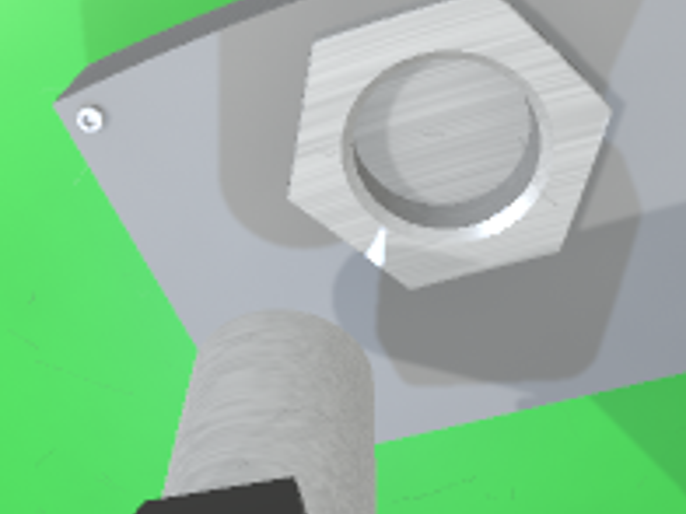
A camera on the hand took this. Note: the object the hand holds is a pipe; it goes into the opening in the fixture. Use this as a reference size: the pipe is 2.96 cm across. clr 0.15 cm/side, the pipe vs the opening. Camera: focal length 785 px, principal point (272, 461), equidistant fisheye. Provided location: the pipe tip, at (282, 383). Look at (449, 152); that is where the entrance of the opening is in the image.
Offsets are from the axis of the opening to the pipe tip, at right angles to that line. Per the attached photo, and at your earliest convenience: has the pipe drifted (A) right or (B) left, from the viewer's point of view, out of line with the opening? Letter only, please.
B

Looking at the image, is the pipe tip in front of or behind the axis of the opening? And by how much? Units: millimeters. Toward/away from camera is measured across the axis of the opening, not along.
28 mm behind

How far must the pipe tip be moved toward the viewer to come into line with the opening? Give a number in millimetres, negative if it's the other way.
28
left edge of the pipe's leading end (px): (194, 386)
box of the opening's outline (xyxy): [352, 62, 542, 234]
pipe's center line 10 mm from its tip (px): (278, 425)
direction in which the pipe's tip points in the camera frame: [0.08, -0.71, 0.70]
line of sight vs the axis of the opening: 25°
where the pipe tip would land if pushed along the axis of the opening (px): (292, 290)
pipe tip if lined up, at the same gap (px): (470, 231)
